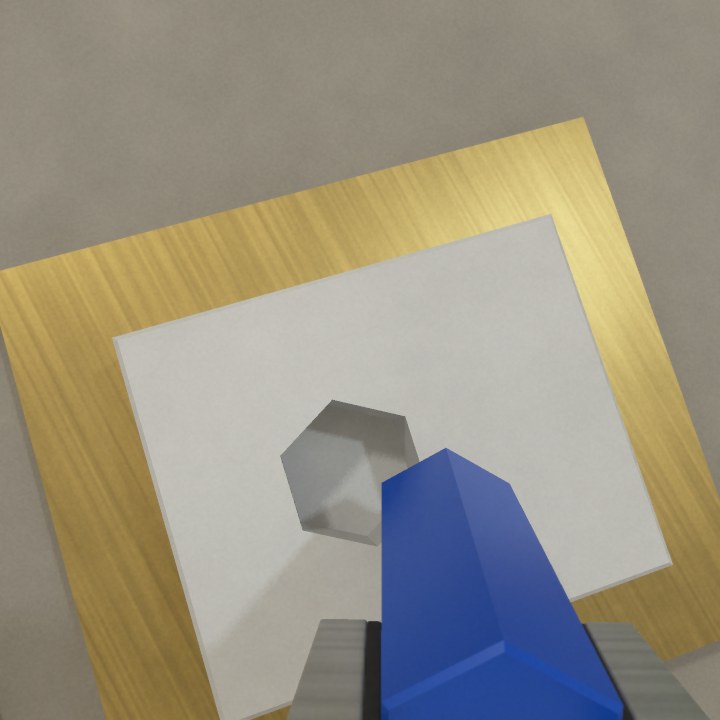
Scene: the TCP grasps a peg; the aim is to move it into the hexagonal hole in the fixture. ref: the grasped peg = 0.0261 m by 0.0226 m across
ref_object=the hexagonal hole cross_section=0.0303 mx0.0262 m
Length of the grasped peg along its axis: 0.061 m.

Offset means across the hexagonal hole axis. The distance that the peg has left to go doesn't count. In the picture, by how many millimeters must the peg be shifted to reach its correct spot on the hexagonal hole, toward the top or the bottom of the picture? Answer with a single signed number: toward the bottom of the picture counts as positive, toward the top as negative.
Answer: -7.4 mm
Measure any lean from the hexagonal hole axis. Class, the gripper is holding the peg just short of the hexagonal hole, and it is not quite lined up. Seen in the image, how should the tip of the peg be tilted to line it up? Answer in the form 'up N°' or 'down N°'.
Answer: down 17°
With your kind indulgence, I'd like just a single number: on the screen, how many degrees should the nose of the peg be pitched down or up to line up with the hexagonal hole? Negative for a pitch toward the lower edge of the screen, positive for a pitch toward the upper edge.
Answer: -17°
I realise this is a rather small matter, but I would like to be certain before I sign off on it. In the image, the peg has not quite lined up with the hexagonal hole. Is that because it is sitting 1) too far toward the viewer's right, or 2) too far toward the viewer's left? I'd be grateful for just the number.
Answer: 1
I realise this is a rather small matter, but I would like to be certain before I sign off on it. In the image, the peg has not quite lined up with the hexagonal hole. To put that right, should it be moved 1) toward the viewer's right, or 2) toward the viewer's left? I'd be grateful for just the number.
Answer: 2
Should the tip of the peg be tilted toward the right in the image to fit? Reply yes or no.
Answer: no
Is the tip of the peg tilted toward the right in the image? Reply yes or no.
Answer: yes
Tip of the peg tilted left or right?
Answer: Right
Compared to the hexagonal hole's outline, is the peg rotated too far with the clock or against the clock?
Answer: with
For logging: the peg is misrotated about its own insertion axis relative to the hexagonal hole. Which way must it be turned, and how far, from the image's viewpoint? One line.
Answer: counterclockwise 17 degrees
